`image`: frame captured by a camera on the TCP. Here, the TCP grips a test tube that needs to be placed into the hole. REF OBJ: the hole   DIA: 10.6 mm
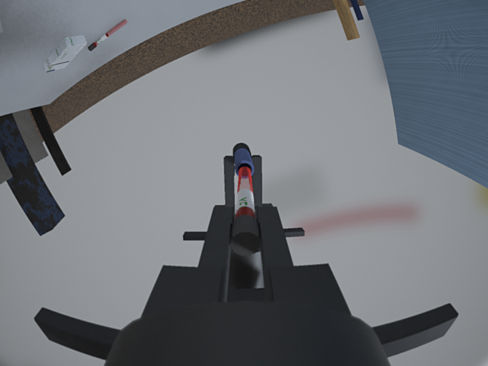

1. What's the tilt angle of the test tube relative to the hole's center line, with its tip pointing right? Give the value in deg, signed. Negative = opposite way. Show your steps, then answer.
Tip at [244, 172]
50 mm back along its center line: [245, 197]
If it were straight, that would be at [249, 199]
The difference has a component of 4.1 px left
At about 1.74 px/mm, that's 4.1 / 1.74 = 2.4 mm
Its tail end leans asin(2.4 / 50) = 3° that way, so its tip points right
Answer: 3
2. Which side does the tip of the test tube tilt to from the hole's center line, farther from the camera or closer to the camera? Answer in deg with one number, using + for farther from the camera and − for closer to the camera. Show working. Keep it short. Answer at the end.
If it were straight, the test tube would be seen about 18° from end-on
It's seen about 17° from end-on
Its tail end leans 18 - 17 = 1° closer to the camera, so its tip points farther from the camera
Answer: 1
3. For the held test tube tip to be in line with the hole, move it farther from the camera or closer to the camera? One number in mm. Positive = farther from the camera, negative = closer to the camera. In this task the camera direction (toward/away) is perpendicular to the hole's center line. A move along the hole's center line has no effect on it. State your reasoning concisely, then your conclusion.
Tip at [244, 172], hole at [244, 169]
Gap along the axis ≈ 2.3 mm
Pushed straight in, it lands at [244, 171]
Its miss has a component of 1.6 px farther from the camera
Scale that way ≈ 1.22 px/mm
Offset = 1.6 / 1.22 = 1.3 mm
Answer: -1.3
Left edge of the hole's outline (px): [237, 170]
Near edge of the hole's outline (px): [243, 163]
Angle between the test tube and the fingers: 0°
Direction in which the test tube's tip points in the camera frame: [0.00, -0.33, 0.94]
